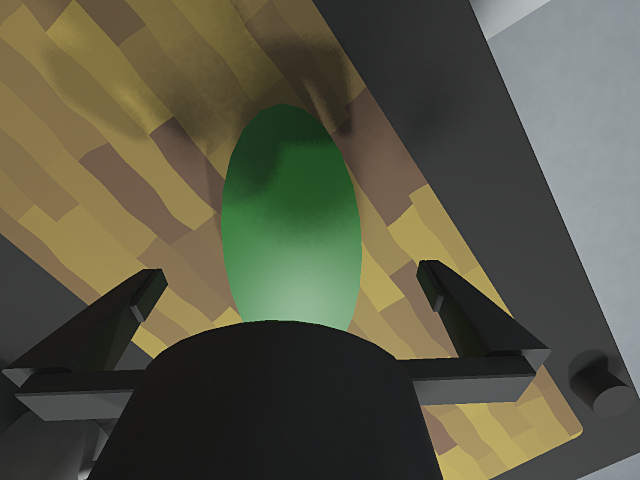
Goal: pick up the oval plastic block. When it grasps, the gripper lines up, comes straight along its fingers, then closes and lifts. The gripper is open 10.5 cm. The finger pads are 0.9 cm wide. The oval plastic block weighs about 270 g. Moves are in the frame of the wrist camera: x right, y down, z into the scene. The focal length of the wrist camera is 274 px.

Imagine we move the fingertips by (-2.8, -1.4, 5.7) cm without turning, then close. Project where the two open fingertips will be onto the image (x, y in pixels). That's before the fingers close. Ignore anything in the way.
(171, 242) and (340, 237)

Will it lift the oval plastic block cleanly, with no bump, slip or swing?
No
